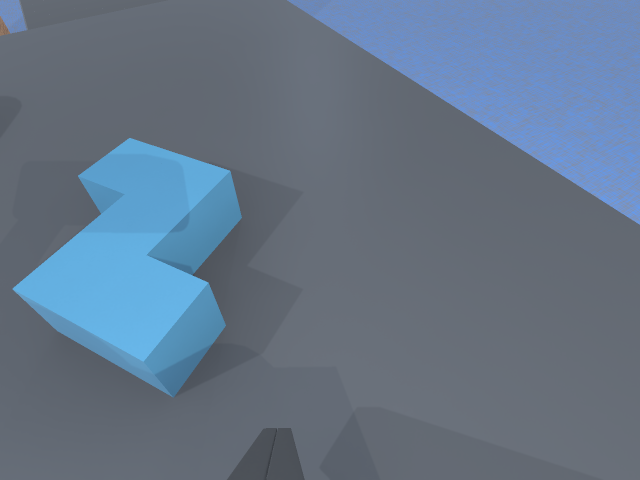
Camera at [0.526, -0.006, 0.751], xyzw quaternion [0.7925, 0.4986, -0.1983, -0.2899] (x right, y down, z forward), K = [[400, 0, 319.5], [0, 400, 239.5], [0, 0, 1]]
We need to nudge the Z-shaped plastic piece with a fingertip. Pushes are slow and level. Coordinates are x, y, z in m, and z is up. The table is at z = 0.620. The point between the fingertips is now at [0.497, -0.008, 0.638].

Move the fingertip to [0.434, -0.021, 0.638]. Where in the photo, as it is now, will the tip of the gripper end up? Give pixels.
[173, 289]

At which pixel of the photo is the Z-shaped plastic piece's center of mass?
[148, 246]

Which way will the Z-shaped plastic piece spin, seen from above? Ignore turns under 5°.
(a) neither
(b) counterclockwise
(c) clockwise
a
